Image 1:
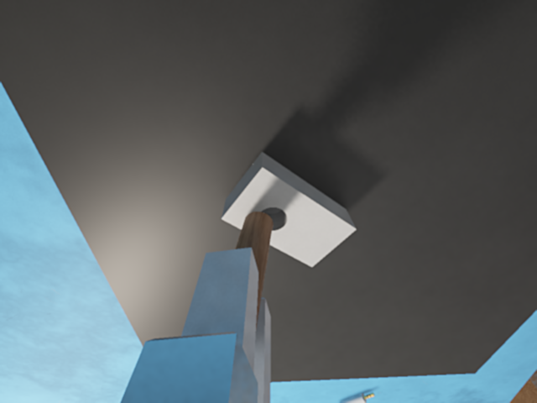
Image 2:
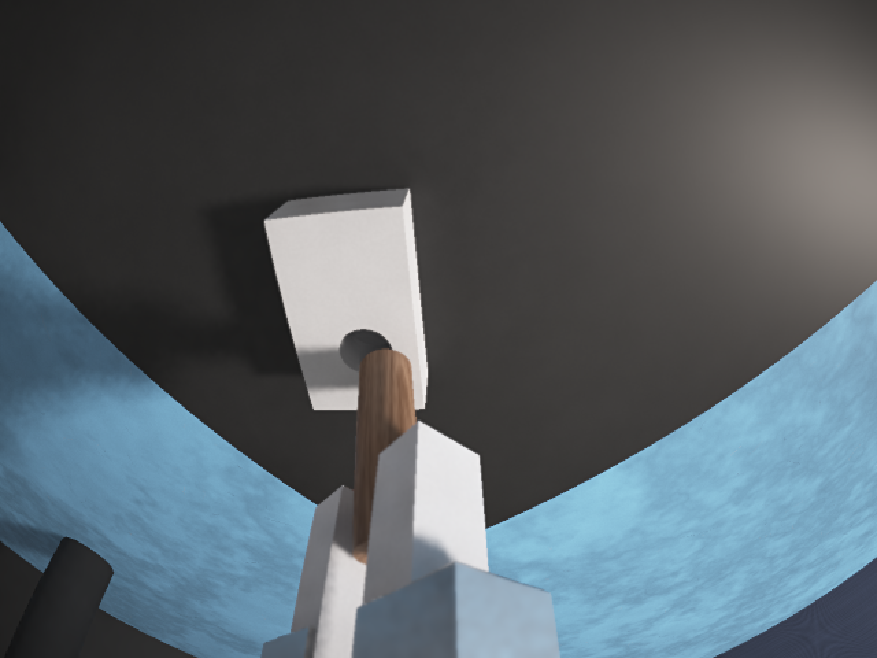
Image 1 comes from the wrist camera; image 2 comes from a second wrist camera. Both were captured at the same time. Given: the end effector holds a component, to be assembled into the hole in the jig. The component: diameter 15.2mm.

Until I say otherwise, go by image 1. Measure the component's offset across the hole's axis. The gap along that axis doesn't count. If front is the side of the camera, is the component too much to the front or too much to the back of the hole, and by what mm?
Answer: Too much to the back, 1.0 mm.
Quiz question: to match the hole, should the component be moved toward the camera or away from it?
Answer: Toward it
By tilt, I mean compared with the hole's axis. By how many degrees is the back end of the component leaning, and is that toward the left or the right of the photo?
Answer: 9°, toward the left.
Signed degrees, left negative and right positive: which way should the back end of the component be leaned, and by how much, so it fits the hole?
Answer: +9°
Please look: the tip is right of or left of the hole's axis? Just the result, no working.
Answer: left
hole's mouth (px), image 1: [272, 219]
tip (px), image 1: [258, 223]
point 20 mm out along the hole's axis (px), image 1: [274, 246]
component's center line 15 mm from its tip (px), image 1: [253, 243]
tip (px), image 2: [385, 369]
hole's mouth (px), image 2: [366, 352]
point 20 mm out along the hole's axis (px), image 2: [353, 397]
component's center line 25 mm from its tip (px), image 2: [386, 436]
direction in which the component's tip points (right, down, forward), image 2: [-0.09, -0.60, 0.80]
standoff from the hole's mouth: 1.3 mm
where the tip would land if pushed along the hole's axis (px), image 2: [386, 366]
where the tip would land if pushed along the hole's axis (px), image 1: [258, 221]
